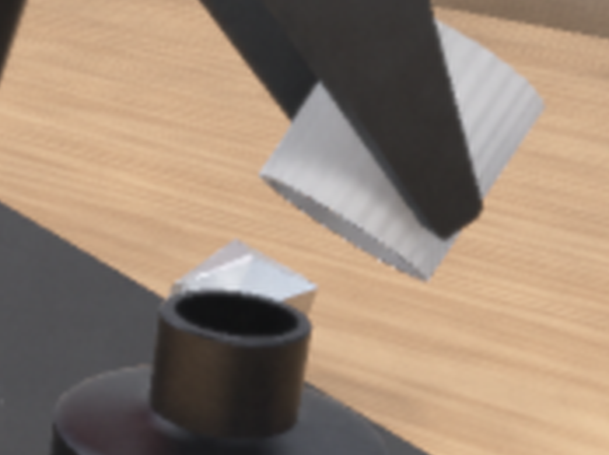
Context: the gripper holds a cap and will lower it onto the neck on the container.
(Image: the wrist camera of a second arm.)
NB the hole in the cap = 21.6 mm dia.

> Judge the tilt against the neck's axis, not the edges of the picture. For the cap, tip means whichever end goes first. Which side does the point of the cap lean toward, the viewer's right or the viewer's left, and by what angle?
The viewer's left, 25°

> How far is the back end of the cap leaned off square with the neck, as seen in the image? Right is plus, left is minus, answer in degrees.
25°

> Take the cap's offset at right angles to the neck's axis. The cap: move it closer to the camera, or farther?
Closer

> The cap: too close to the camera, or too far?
Too far

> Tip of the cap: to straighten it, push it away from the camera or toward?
Away

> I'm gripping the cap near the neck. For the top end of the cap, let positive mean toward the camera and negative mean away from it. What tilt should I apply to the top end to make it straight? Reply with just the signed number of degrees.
22

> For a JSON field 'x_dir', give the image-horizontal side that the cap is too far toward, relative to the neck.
right

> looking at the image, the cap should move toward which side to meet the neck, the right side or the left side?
the left side
